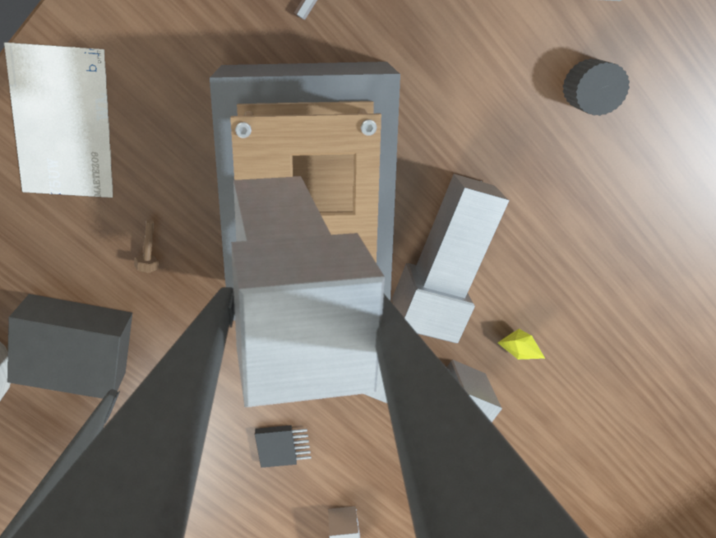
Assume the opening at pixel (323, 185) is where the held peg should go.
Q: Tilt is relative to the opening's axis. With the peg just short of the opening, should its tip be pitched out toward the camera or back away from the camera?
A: Back away from the camera
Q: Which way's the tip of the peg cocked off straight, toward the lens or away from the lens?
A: Toward
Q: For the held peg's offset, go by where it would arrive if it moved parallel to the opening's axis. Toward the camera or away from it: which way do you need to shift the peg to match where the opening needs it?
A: Away
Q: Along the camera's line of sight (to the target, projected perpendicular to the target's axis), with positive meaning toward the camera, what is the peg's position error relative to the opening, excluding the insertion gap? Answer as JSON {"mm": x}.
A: {"mm": 3.5}
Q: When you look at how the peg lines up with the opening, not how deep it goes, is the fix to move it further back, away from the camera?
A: Yes
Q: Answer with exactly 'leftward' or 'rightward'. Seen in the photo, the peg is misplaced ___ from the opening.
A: leftward
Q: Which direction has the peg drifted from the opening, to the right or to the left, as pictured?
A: It has drifted to the left.
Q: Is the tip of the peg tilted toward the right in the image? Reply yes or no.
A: no
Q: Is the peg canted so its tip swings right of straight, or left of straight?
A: Left
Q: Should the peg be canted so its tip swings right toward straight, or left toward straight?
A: Right
